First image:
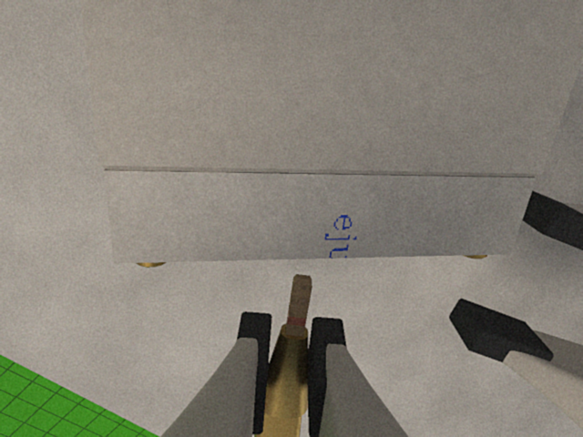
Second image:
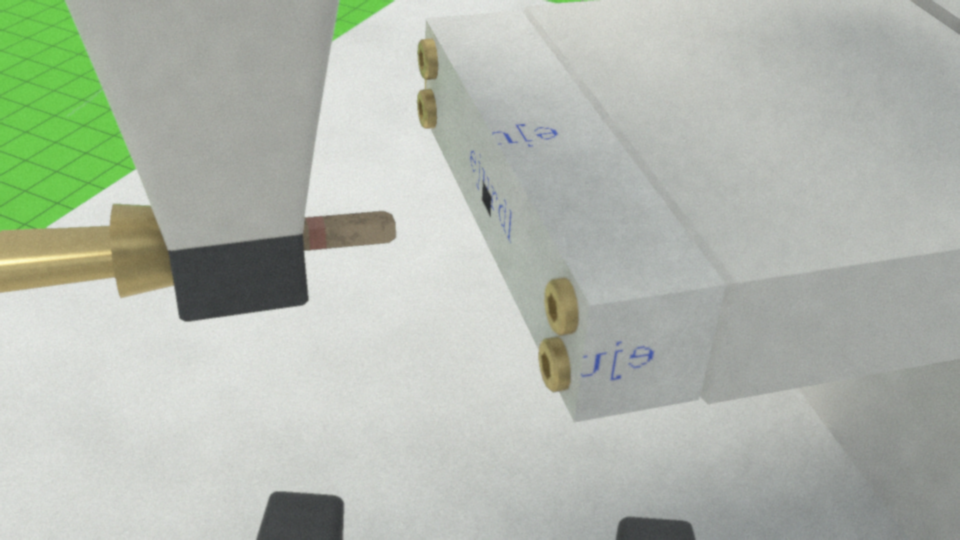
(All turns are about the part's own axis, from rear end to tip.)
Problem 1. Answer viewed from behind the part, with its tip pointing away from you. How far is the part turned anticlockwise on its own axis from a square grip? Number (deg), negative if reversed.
0

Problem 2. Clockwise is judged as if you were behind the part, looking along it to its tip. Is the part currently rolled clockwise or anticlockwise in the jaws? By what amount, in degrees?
0°
